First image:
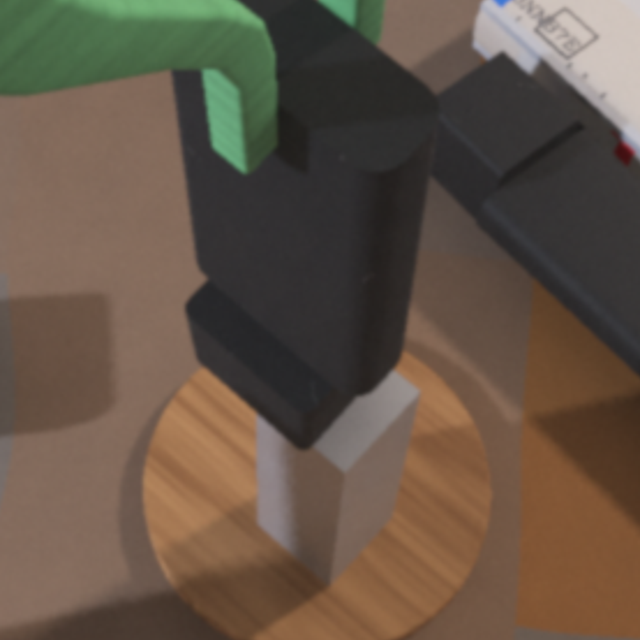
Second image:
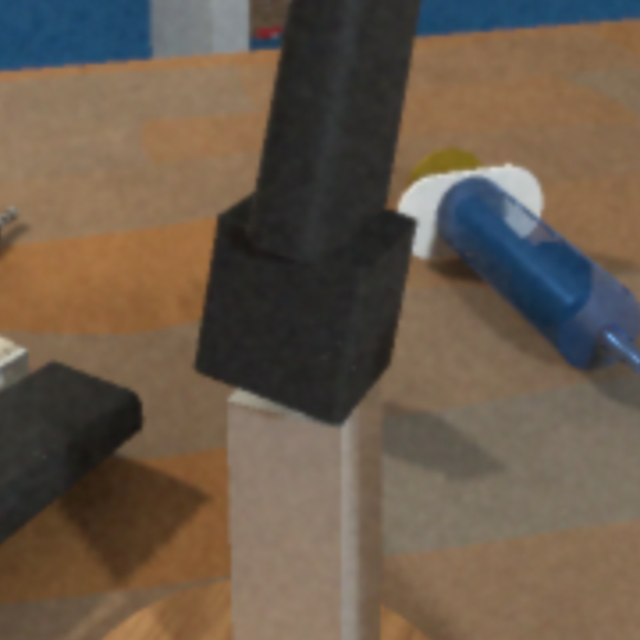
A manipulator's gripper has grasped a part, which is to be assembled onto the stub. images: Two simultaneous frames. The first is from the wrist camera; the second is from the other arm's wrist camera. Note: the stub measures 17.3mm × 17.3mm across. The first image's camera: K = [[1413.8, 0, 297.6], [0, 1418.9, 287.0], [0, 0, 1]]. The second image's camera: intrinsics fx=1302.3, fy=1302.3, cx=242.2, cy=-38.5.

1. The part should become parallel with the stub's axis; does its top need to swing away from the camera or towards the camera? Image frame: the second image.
towards
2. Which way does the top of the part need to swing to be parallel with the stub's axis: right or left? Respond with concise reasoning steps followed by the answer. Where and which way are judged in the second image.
Bottom at (294, 366)
50 mm back along its center line: (355, 21)
If it were straight, that would be at (291, 19)
The difference has a component of 64.3 px right
At about 7.65 px/mm, that's 64.3 / 7.65 = 8.4 mm
Its top leans asin(8.4 / 50) = 10° that way, so its bottom points left
Answer: left
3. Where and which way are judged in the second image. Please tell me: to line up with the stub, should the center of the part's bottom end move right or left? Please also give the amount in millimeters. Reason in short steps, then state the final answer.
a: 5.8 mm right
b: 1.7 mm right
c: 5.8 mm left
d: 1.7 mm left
Bottom at (294, 366), stub at (306, 383)
Gap along the axis ≈ 6.8 mm
Pushed straight on, it lands at (294, 410)
Its miss has a component of 11.9 px left
Scale that way ≈ 7.01 px/mm
Offset = 11.9 / 7.01 = 1.7 mm
Answer: b
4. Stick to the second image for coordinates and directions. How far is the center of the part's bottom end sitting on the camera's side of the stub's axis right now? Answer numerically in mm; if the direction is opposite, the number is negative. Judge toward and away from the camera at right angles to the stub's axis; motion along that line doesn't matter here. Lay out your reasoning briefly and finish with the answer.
The second image: bottom at (294, 366), stub at (306, 383)
The first image: bottom at (298, 350), stub at (338, 395)
Let g be the gap along the axis, d the offset away from the second image's camera, and s the offset to the right in the second image
s ≈ -1.7 mm
In the second image it looks 2.3 mm out along the axis: 0.86 g + 0.51 d = 2.3
In the first image it looks -6.5 mm across the axis (right is positive): 0.98 d - 0.21 s = -6.5
Solving: g = 6.8 mm, d = -7.0 mm
Answer: 7.0
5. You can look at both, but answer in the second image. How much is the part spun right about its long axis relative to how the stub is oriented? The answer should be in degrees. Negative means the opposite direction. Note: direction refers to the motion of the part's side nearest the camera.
0
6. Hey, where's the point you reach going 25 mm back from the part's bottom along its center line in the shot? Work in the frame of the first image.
(298, 294)
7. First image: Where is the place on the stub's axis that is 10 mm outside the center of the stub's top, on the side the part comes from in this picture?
(341, 365)
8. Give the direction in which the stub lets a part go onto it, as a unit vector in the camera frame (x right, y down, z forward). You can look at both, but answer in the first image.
[-0.02, 0.48, 0.87]
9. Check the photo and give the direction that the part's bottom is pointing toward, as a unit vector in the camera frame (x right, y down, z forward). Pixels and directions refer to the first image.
[0.00, 0.33, 0.94]
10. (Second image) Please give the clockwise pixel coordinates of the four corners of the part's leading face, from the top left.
(189, 371), (255, 313), (393, 362), (339, 429)
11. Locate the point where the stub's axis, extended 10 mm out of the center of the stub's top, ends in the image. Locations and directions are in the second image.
(306, 321)
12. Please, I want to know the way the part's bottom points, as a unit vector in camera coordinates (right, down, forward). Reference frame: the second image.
[-0.15, 0.97, 0.19]
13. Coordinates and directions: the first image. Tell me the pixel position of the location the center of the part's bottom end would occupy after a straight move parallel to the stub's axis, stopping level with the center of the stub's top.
(297, 371)
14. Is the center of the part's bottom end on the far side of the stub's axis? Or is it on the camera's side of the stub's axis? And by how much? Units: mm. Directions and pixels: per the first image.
3.4 mm to the far side
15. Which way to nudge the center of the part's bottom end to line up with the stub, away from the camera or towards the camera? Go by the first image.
towards
